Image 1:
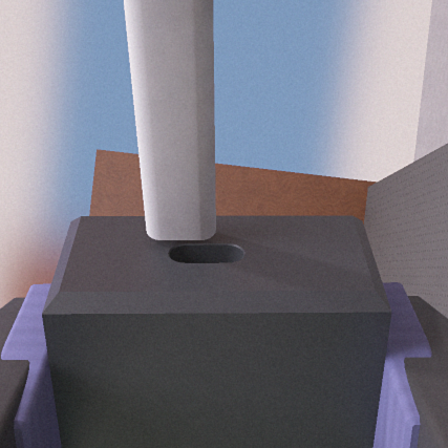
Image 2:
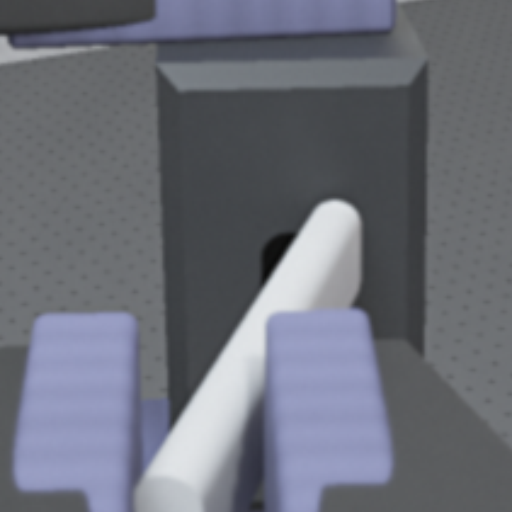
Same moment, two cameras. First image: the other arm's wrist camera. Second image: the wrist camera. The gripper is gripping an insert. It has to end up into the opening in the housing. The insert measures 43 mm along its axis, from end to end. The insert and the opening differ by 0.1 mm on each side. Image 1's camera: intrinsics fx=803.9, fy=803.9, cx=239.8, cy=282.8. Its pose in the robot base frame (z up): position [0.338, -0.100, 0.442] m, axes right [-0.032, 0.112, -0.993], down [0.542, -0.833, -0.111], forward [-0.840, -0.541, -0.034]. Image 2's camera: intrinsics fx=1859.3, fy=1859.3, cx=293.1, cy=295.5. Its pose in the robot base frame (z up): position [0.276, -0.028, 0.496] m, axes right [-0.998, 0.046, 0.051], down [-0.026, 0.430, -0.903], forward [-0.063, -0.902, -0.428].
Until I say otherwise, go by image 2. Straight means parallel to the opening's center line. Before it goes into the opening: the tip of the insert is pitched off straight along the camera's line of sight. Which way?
Away from the lens
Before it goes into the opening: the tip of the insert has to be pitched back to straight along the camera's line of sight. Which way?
Toward the lens
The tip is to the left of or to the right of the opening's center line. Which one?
right
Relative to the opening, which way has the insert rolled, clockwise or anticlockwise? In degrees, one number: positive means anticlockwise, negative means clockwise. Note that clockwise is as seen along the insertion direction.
-1
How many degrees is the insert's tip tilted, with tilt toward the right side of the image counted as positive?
14°
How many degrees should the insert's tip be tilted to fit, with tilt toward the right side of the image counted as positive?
-14°
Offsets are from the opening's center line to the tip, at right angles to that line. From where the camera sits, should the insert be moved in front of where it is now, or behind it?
behind
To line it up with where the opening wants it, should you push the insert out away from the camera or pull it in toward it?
Push out
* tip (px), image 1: [181, 229]
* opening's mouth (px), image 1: [206, 253]
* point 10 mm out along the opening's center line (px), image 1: [205, 161]
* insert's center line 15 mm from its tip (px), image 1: [174, 107]
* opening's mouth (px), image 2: [288, 286]
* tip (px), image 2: [335, 253]
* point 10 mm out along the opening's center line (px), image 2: [296, 339]
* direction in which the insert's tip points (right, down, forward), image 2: [0.20, -0.33, 0.92]
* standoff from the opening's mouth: 1.0 mm
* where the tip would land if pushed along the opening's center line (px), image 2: [334, 248]
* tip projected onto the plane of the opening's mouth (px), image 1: [181, 237]
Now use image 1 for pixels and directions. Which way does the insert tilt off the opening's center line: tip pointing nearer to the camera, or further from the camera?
further
